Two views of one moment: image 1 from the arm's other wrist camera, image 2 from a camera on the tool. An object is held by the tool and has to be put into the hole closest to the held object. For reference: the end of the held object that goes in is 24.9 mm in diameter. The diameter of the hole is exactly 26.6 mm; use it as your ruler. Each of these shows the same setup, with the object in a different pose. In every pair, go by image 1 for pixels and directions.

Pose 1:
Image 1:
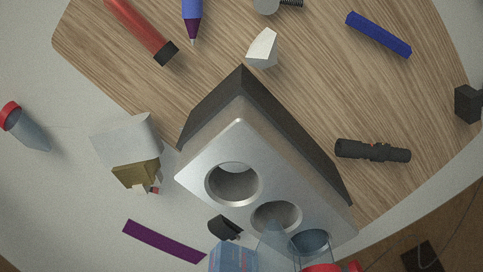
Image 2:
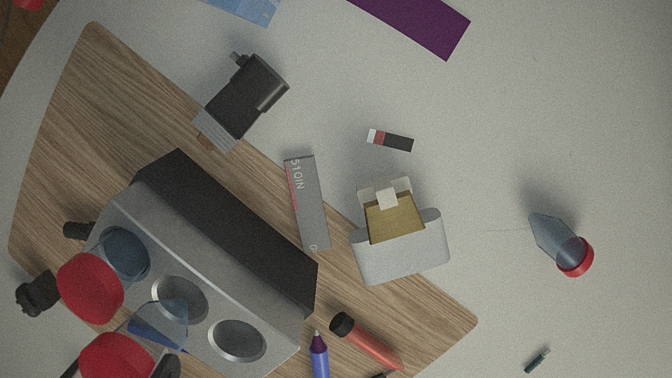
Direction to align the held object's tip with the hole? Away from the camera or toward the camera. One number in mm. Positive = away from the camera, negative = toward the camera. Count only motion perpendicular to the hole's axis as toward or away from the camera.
1
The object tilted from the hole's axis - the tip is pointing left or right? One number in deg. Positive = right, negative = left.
1
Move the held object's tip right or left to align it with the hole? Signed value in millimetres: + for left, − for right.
-2
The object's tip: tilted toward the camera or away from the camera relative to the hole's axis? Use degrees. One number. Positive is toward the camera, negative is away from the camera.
10
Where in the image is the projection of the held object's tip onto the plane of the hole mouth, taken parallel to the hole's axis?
(272, 218)
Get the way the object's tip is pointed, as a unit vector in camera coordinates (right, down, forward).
[-0.01, -0.64, 0.77]

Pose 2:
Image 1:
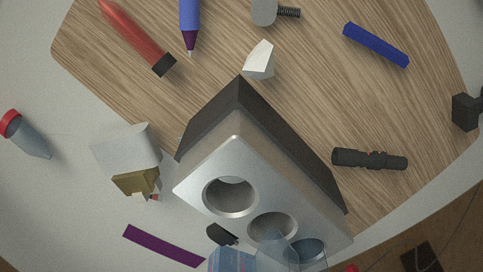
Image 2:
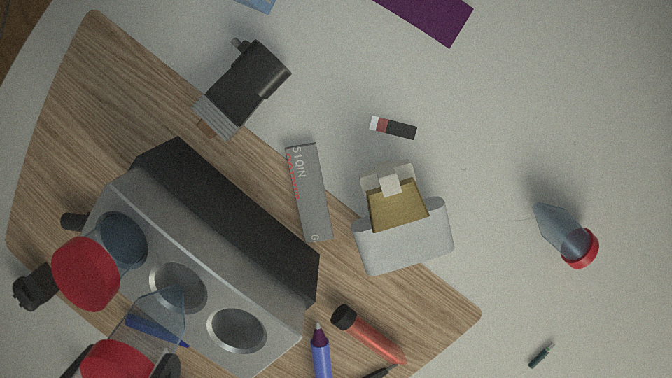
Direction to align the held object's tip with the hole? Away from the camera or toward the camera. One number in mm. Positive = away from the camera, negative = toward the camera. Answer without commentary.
0
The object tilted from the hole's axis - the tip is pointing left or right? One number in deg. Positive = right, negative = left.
0
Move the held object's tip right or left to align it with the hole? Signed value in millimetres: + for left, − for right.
0
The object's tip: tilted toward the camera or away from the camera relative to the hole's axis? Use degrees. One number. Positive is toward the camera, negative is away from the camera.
0
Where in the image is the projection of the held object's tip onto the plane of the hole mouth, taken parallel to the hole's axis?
(272, 229)
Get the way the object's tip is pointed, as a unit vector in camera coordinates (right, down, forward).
[0.00, -0.49, 0.87]

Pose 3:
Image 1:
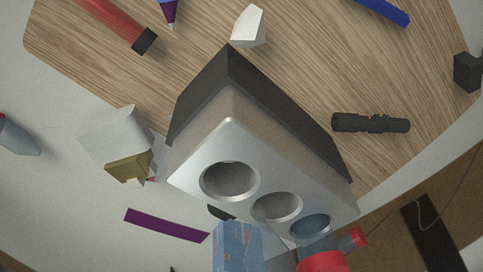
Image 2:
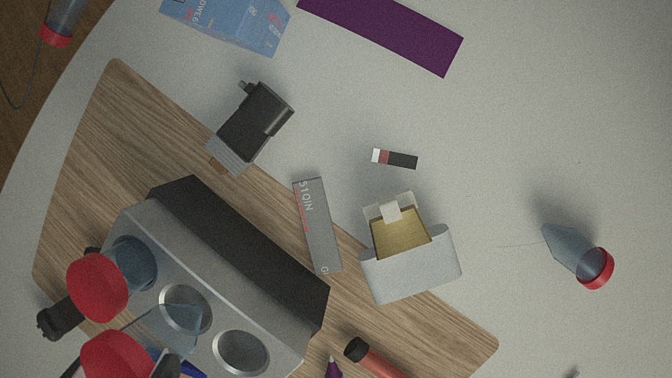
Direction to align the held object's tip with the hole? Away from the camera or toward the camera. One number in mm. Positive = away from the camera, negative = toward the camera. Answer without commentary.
-2
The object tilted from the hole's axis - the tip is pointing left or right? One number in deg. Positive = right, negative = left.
-3
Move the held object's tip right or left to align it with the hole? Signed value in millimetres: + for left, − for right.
-10
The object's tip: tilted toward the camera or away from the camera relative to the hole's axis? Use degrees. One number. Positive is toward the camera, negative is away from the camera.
5
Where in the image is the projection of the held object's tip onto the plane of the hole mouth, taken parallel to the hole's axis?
(258, 213)
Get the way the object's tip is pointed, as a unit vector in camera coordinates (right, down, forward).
[-0.14, -0.67, 0.73]

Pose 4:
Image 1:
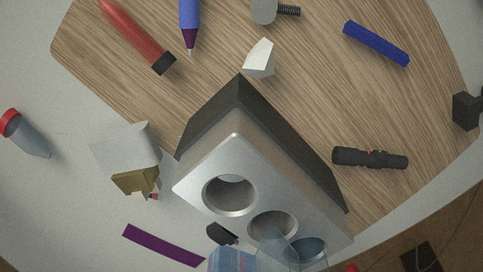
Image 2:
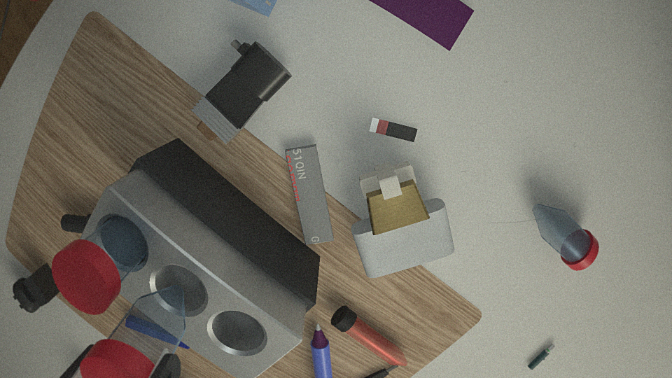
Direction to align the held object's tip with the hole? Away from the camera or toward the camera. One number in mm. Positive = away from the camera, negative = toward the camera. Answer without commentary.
-1
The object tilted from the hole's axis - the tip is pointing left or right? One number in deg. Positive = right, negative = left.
0
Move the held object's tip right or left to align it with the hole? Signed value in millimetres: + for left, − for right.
0
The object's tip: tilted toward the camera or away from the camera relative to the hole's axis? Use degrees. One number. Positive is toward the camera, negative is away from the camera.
0
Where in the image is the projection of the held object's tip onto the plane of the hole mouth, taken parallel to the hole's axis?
(272, 229)
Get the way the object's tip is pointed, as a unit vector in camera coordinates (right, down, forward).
[0.00, -0.50, 0.87]
